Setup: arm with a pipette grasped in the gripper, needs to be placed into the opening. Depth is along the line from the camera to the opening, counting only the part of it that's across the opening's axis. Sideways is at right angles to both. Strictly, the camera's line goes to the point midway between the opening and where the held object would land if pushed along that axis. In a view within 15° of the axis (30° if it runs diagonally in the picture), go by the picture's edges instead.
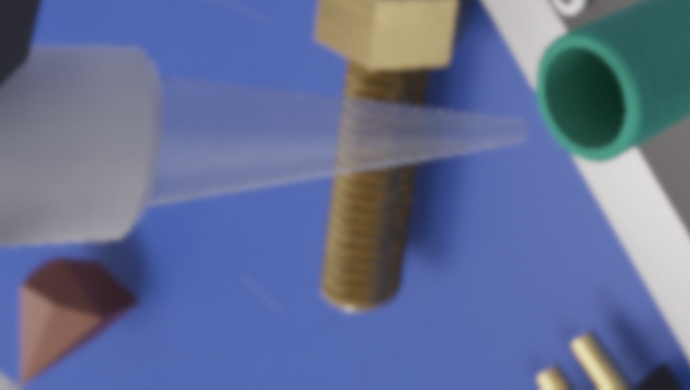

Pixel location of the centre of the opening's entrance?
(584, 98)
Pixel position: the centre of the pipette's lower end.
(522, 131)
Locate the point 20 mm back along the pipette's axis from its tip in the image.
(321, 136)
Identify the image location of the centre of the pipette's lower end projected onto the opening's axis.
(522, 129)
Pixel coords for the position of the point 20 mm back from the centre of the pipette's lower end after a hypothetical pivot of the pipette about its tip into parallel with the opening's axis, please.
(364, 211)
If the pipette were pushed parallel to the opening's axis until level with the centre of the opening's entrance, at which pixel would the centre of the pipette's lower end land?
(584, 100)
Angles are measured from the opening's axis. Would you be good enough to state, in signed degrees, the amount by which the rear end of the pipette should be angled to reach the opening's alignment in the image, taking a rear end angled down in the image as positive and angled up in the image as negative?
+21.3°
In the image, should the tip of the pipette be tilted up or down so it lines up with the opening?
up
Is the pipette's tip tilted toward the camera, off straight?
Yes.
